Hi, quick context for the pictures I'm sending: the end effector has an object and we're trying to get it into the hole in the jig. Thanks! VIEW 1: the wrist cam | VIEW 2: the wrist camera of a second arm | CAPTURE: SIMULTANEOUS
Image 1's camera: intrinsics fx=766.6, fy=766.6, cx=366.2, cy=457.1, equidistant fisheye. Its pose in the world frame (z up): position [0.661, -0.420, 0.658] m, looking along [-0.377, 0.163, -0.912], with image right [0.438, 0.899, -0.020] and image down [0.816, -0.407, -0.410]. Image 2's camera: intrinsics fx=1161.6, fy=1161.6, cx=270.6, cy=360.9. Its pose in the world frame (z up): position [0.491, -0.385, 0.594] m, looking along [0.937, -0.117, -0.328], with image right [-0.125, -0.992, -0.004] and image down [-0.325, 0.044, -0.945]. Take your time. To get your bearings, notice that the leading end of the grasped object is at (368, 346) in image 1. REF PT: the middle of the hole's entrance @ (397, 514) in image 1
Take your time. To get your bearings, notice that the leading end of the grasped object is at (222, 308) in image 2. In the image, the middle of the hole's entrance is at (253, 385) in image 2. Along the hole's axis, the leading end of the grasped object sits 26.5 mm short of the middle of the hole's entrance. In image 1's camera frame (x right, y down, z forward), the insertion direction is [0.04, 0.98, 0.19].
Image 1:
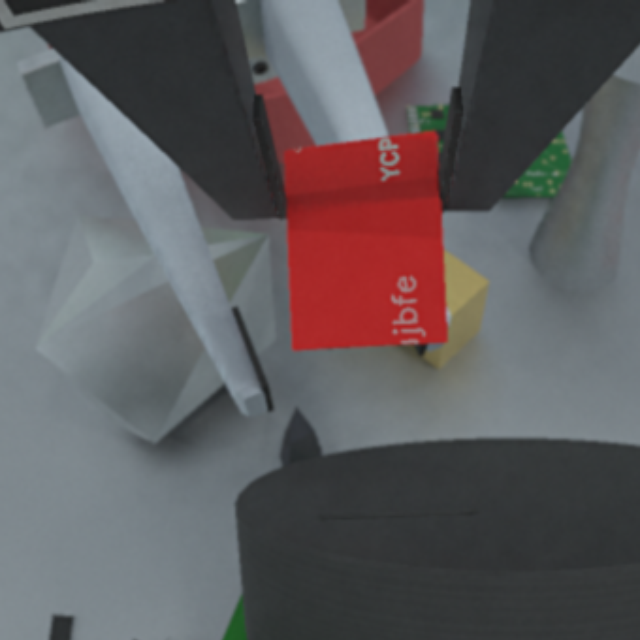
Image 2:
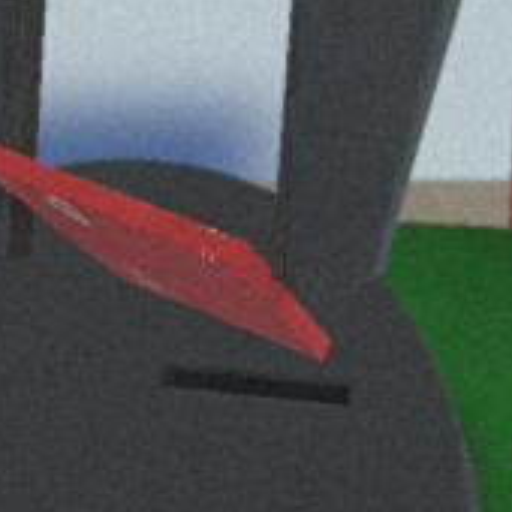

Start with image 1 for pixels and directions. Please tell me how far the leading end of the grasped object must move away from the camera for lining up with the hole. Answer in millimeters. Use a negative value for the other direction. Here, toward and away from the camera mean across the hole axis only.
+1

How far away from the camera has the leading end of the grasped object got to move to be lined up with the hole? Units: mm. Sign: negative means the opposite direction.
+1

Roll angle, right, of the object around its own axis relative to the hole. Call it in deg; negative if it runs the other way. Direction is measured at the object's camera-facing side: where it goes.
-17

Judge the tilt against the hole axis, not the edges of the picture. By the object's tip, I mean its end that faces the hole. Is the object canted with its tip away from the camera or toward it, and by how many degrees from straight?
Tip toward the camera, 4°

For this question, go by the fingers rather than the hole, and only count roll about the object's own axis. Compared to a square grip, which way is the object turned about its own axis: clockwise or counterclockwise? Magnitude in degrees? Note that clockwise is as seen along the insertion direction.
17 degrees clockwise
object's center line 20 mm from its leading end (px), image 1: (362, 216)
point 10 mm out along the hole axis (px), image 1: (395, 452)
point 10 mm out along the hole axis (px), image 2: (231, 362)
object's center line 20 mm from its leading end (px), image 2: (156, 249)
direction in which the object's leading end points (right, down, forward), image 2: [0.25, 0.21, 0.95]
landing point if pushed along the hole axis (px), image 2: (282, 378)
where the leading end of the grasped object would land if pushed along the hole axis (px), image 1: (374, 517)

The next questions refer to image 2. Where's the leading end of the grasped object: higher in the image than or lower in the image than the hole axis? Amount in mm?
1 mm higher

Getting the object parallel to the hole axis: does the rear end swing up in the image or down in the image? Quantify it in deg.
4 degrees up
